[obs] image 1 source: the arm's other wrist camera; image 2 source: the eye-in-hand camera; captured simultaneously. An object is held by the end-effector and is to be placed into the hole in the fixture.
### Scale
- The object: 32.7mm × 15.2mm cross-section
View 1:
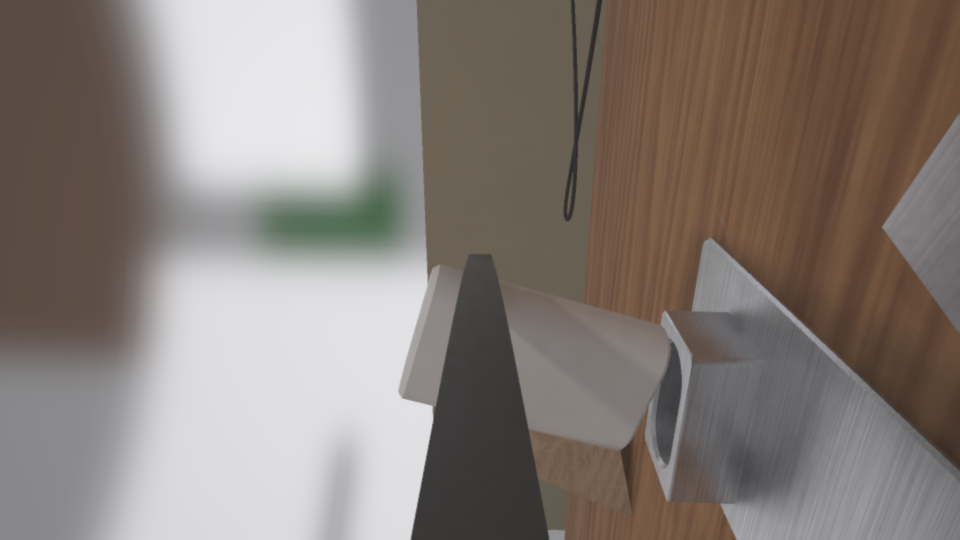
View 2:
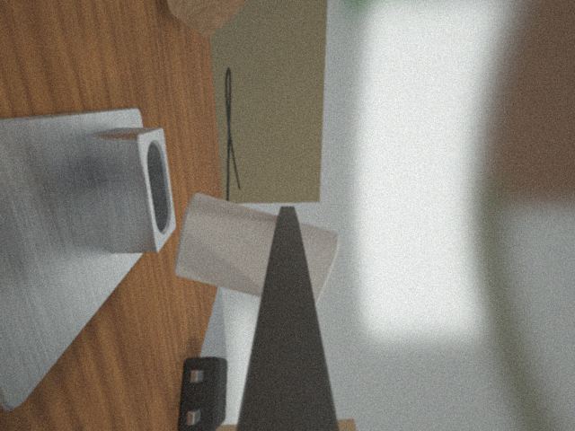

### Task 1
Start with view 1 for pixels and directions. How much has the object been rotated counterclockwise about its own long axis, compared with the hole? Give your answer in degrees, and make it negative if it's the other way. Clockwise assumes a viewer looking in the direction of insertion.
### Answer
1

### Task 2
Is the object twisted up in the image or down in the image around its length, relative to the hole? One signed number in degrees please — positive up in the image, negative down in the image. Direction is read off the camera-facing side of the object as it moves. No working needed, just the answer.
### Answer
1

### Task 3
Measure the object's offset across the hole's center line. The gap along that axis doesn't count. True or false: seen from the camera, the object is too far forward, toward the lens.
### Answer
True

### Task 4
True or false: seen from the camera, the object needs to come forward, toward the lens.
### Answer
False

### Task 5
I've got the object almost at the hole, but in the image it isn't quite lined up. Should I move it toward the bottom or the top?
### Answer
bottom

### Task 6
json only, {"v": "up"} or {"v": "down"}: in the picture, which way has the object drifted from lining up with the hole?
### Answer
{"v": "up"}

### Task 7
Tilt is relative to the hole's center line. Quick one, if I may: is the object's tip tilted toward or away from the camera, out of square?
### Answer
Away

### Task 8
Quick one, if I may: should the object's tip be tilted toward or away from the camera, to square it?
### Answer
Toward

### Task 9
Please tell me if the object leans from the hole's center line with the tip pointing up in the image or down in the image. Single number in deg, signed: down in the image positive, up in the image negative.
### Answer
12
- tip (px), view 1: (640, 389)
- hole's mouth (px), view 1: (665, 404)
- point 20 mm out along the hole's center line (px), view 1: (589, 401)
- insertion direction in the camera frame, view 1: [1.00, 0.02, -0.05]
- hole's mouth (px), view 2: (160, 188)
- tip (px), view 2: (184, 234)
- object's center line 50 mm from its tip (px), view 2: (315, 269)
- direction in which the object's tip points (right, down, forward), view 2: [-0.96, -0.27, -0.10]
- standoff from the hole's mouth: 11.0 mm
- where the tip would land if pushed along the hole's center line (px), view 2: (153, 234)
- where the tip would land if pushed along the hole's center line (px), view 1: (688, 390)

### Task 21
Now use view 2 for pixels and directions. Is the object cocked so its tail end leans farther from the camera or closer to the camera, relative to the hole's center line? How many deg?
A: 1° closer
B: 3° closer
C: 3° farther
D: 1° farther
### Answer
C

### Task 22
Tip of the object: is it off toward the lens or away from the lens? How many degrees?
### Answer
Toward the lens, 3°
